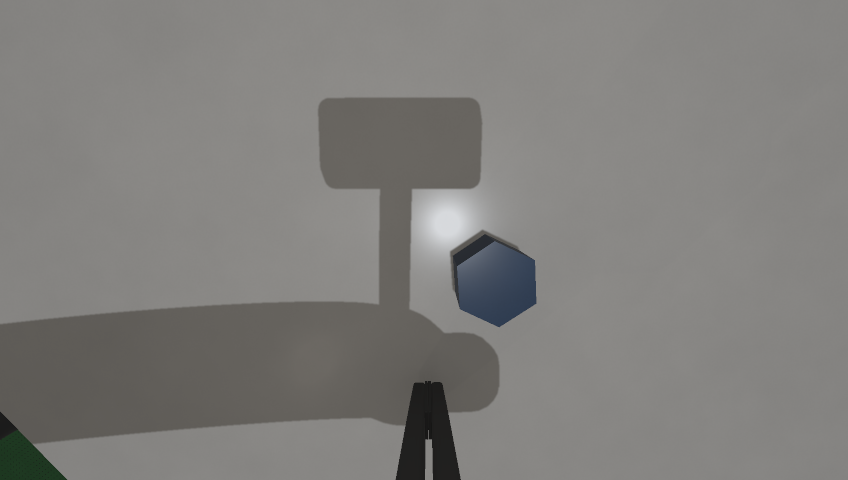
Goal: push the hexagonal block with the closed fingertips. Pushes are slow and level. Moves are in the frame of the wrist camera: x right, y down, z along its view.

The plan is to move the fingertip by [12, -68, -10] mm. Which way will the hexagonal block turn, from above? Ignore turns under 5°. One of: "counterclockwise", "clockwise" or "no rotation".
clockwise

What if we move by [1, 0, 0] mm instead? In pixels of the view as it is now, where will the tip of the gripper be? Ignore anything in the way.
[430, 393]

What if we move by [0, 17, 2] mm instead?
[428, 423]

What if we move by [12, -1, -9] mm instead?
[453, 399]

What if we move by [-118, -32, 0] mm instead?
[194, 329]
